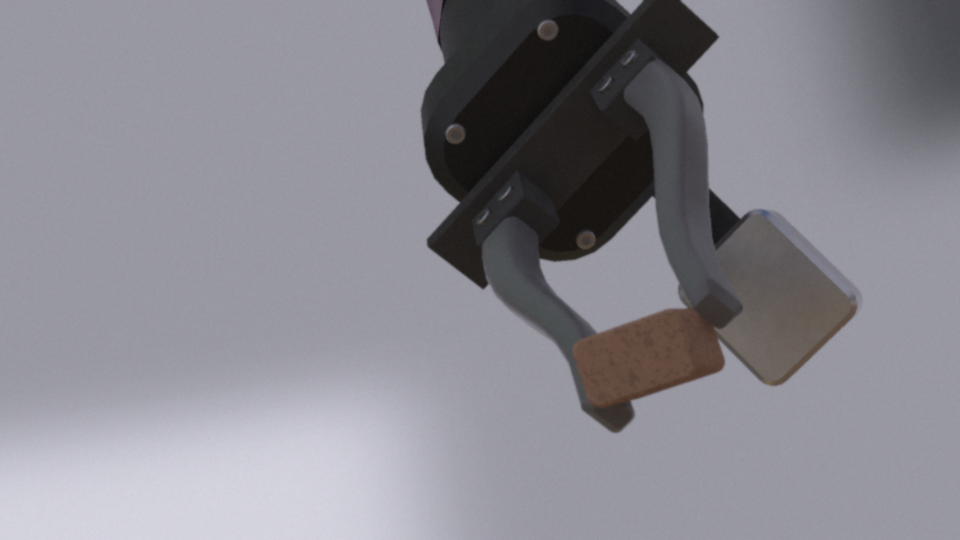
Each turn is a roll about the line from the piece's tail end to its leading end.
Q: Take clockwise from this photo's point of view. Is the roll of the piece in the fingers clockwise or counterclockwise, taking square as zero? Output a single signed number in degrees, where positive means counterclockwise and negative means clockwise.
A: -25
